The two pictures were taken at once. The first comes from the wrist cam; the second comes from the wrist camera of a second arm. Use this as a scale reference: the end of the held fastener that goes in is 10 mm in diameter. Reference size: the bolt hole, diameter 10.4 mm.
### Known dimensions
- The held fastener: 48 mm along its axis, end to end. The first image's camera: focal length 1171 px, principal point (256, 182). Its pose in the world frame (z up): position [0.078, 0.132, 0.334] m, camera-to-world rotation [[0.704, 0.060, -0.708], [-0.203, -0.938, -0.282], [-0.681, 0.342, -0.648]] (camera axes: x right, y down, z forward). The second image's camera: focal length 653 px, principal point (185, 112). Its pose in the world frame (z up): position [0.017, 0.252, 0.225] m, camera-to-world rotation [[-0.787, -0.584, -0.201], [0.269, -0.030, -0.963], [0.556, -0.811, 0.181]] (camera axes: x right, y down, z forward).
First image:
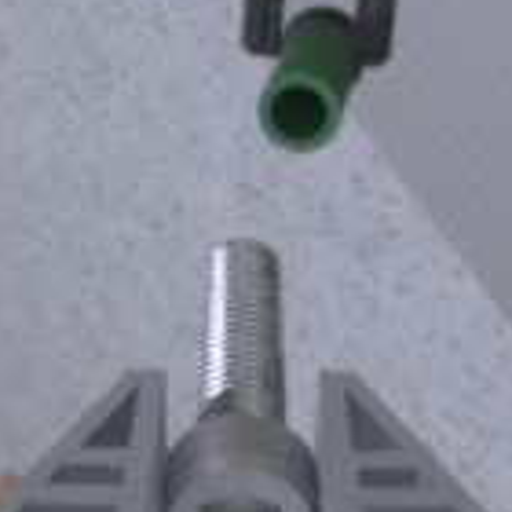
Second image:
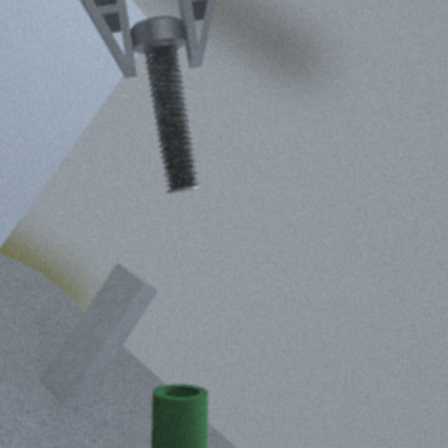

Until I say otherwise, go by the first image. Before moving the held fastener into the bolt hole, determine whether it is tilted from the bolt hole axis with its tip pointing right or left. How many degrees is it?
Left, 10°

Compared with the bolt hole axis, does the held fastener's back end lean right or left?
Right

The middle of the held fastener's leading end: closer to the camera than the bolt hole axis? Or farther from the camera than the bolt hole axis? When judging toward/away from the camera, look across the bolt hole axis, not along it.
Farther
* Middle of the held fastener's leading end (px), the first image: (243, 268)
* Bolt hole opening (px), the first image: (298, 113)
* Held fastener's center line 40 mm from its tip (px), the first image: (240, 468)
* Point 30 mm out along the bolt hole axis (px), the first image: (270, 187)
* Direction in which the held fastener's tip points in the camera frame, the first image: [0.00, -0.44, 0.90]
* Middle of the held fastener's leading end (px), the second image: (183, 191)
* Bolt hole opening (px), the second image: (180, 391)
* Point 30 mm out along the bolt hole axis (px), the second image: (182, 273)
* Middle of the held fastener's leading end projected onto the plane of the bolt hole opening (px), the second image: (180, 389)
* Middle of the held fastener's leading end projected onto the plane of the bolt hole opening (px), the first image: (298, 122)
